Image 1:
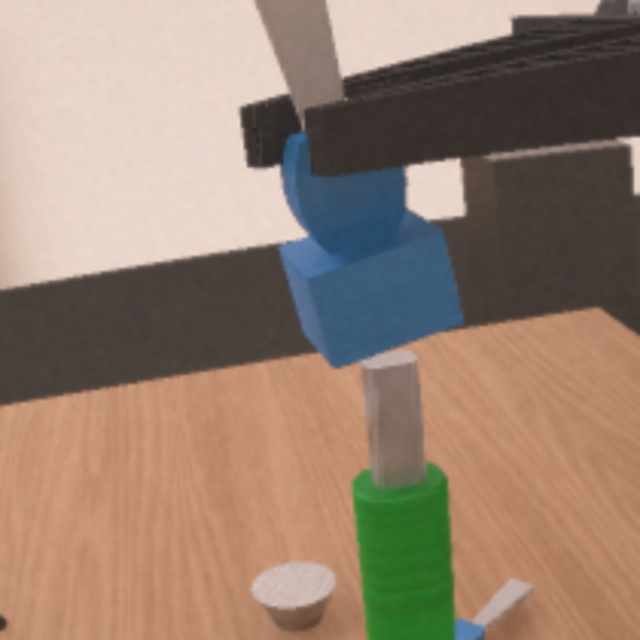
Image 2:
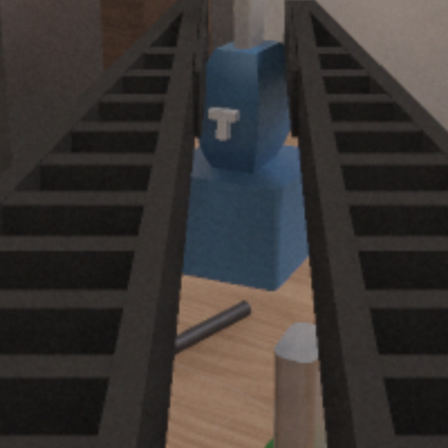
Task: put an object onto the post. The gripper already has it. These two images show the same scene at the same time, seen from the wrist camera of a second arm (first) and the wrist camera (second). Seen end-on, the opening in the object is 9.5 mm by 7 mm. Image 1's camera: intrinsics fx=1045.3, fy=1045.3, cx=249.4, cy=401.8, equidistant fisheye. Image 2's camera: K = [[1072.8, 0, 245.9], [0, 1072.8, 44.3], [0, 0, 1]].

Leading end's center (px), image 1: [381, 327]
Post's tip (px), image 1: [388, 359]
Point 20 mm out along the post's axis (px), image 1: [376, 238]
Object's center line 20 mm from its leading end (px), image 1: [347, 200]
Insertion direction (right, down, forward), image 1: [0.13, 0.92, 0.37]
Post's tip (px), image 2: [303, 342]
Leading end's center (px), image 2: [242, 255]
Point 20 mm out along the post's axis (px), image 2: [306, 215]
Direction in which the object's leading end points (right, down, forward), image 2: [-0.03, 0.98, 0.19]
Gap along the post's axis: 9 mm
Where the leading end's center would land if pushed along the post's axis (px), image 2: [243, 311]
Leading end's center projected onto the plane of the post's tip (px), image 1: [387, 385]
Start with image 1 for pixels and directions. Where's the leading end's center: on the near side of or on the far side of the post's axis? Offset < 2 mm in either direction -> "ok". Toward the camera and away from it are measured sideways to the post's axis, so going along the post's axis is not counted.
Near side
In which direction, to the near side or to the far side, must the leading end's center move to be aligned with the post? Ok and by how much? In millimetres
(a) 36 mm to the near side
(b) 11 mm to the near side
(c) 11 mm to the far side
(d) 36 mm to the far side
c
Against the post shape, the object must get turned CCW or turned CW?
CW
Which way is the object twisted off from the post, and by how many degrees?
Counterclockwise, 3°
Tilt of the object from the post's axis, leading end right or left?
Right
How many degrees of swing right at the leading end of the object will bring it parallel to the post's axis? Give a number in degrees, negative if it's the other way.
-8
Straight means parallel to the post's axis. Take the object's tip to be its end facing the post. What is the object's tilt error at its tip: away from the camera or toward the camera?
The tip is off by 5° away from the camera.
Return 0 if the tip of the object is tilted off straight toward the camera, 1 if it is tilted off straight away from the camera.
1
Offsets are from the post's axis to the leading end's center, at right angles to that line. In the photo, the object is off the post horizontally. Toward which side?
The left side
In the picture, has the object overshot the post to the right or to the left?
It has overshot to the left.
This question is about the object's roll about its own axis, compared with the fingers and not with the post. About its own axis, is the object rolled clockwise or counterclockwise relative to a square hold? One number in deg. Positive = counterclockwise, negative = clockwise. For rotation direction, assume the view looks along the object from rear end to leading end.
-22
